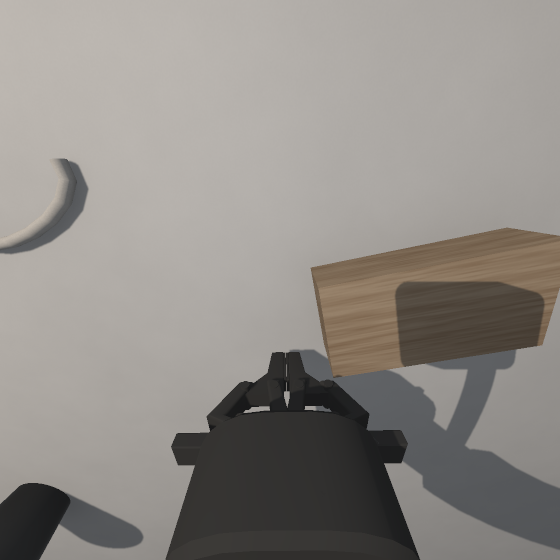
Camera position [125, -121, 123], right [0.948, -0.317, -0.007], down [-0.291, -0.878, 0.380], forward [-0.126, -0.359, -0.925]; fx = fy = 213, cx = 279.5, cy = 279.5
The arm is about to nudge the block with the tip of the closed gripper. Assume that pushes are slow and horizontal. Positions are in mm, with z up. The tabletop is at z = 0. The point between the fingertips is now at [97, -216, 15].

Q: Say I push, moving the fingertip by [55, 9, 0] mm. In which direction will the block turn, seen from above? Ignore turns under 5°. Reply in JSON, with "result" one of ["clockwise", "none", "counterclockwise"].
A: {"result": "none"}

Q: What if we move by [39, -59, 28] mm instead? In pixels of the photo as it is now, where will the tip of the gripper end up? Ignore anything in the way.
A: [378, 447]

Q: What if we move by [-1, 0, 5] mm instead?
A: [283, 363]

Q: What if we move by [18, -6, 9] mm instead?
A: [317, 367]
